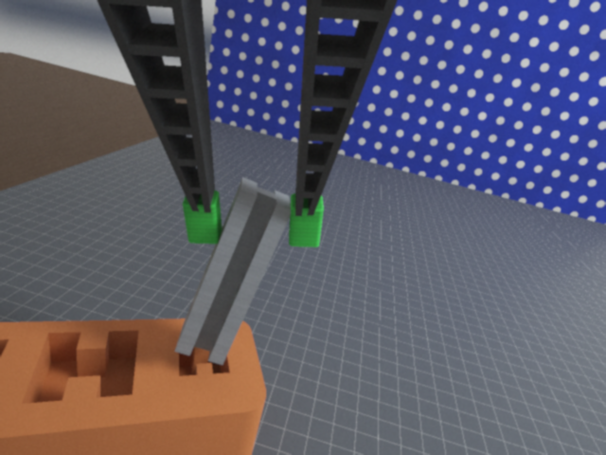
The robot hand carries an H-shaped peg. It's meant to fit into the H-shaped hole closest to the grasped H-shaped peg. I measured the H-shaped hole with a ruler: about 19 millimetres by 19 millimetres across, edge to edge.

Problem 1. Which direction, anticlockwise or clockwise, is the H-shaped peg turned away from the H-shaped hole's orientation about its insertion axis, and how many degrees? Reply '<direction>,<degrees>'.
clockwise,13
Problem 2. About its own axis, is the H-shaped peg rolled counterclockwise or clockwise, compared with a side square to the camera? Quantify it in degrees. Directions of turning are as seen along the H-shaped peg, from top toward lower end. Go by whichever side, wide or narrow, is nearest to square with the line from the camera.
7° counterclockwise
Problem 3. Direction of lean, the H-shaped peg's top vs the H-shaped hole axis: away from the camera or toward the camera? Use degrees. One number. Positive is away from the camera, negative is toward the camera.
7
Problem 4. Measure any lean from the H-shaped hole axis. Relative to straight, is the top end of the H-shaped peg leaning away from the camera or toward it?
It leans 7 degrees away from the camera.
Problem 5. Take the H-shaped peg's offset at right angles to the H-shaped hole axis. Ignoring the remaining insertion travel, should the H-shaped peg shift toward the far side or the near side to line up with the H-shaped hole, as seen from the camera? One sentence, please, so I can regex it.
It should shift toward the far side.
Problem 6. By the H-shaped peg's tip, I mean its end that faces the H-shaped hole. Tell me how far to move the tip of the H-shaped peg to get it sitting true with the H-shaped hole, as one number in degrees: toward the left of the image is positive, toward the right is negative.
-13°
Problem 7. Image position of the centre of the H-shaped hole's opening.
(203, 355)
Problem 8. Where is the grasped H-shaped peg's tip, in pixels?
(202, 343)
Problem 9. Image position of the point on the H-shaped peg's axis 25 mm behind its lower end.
(225, 288)
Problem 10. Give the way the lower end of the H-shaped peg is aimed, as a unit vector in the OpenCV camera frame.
[-0.41, 0.87, 0.27]
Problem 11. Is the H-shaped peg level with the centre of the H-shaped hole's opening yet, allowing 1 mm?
no
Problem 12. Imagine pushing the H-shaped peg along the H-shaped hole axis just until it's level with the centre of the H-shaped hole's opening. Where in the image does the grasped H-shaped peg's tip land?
(199, 362)
